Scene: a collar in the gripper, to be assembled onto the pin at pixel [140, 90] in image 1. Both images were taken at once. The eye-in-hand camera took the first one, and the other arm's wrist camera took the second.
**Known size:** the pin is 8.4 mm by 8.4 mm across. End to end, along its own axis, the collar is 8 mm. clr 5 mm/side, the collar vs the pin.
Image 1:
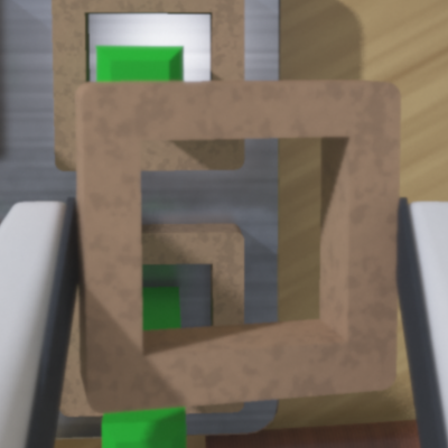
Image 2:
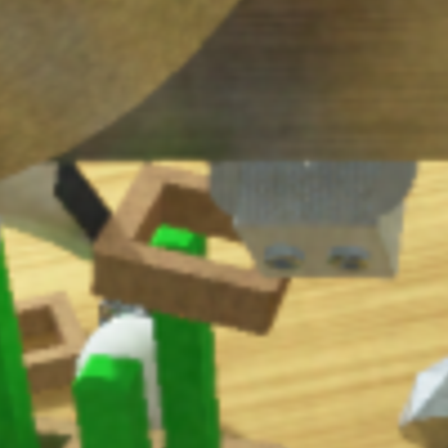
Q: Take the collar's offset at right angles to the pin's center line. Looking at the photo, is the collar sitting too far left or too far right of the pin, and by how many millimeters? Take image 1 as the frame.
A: Too far right, 8.1 mm
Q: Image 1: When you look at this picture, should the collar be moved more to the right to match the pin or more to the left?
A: left
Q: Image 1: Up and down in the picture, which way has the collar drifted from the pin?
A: Down
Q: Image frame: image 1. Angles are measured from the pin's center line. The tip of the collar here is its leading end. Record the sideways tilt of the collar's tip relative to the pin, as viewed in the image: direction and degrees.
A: Left, 9°
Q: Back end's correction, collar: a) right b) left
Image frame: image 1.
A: b
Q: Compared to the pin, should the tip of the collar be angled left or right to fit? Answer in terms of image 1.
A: Right.
